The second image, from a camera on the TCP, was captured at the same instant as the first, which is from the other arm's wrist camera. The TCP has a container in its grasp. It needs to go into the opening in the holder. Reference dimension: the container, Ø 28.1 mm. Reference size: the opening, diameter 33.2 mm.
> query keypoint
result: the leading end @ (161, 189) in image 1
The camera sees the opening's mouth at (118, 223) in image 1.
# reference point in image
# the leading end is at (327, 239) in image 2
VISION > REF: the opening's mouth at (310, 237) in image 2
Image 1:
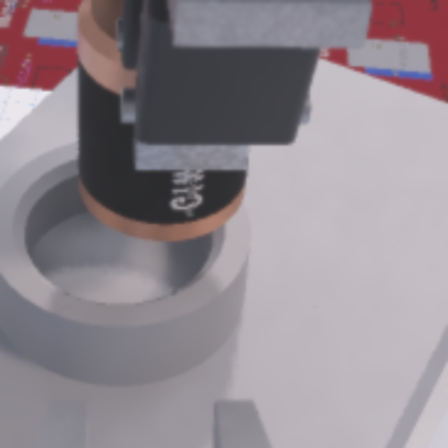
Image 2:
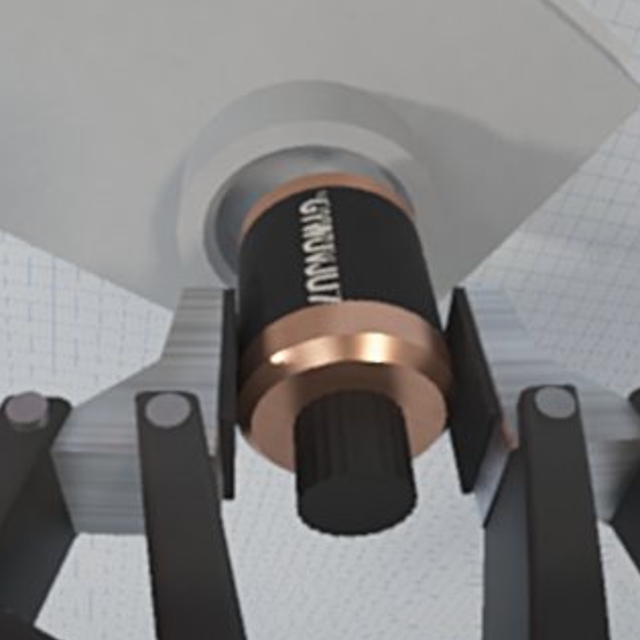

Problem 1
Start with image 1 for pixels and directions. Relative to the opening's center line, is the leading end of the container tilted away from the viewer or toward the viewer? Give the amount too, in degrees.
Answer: 0°
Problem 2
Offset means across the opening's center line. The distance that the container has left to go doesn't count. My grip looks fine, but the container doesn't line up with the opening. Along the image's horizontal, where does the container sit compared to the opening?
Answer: To the right of it.
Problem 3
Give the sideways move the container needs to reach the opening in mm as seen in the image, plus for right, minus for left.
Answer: -7.1 mm
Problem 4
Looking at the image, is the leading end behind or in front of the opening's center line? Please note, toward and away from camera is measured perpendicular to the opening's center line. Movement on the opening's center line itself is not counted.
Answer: In front
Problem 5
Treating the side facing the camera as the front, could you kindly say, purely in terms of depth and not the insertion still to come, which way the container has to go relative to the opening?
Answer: Toward the back
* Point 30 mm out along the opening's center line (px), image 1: (121, 88)
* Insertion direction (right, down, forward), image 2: [0.01, -0.65, 0.76]
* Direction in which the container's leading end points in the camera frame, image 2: [0.01, -0.65, 0.76]
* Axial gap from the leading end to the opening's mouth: 9.7 mm
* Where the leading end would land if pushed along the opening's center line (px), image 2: (323, 204)
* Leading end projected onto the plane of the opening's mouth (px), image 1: (159, 231)
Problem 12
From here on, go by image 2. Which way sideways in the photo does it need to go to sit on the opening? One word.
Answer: left
